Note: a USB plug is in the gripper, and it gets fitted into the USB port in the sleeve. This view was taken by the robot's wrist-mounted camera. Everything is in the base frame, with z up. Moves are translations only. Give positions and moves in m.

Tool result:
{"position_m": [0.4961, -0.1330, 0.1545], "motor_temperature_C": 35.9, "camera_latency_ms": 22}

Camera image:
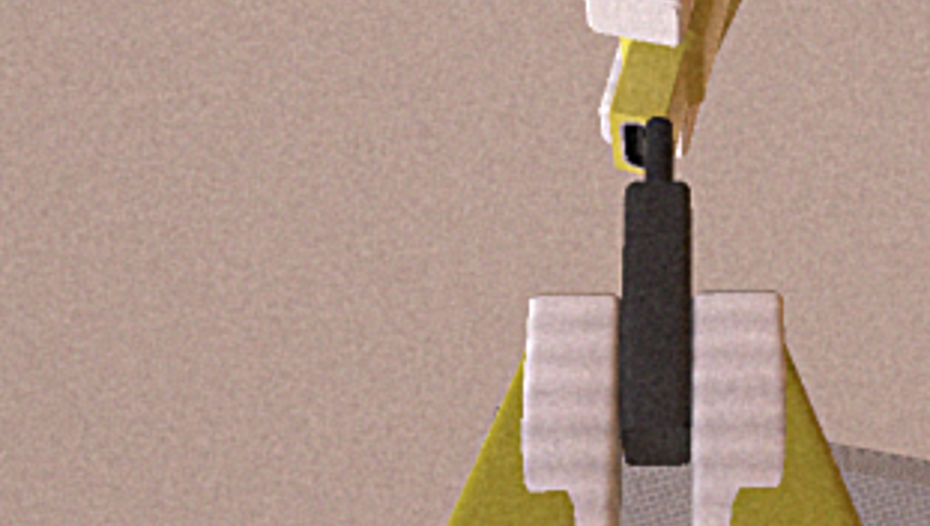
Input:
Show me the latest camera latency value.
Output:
22 ms
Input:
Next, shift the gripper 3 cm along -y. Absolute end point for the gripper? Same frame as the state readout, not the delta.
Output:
[0.4961, -0.1630, 0.1545]
